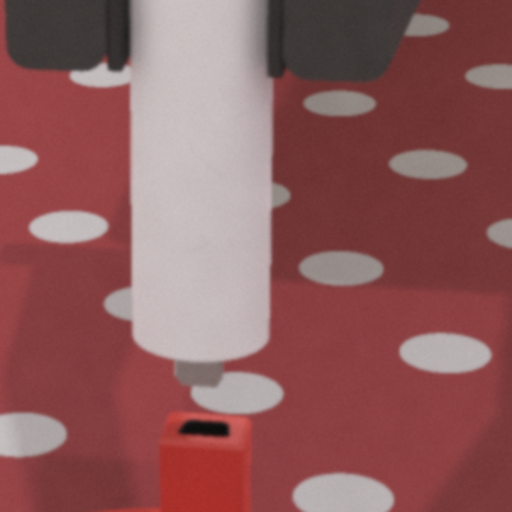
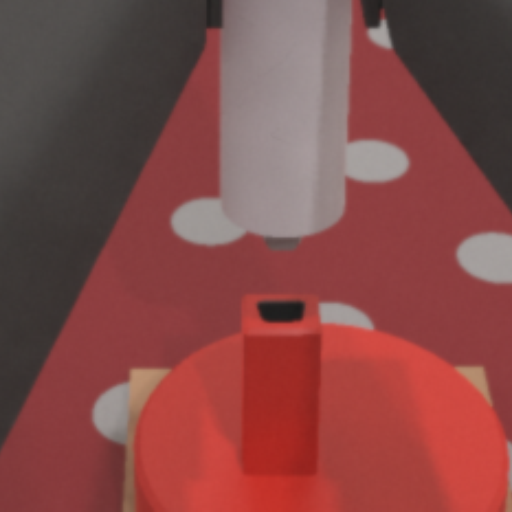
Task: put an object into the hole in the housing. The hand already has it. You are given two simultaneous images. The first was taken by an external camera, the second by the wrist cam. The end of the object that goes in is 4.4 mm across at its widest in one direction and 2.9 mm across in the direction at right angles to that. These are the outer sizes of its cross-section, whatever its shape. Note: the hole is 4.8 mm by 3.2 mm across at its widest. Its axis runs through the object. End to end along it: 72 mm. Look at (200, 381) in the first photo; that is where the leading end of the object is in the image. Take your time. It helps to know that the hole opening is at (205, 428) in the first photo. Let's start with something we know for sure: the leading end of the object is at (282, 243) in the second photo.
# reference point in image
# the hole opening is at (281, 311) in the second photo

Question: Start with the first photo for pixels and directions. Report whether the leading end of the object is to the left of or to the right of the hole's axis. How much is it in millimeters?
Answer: 0.5 mm left
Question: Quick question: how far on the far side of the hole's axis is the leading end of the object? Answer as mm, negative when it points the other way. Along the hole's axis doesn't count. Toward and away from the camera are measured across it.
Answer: -2.7
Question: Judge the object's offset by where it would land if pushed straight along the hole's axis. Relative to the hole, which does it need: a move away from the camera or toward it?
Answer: away
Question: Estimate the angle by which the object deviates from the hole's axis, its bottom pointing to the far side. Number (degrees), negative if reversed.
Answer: 0.0
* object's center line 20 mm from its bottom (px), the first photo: (201, 180)
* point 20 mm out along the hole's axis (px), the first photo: (206, 232)
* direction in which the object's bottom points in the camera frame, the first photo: [0.06, 0.91, 0.42]
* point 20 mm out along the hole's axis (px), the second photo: (284, 143)
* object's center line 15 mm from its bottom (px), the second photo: (284, 116)
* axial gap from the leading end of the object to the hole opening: 6.3 mm
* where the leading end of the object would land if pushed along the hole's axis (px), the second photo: (281, 294)
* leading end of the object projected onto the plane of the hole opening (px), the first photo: (200, 441)
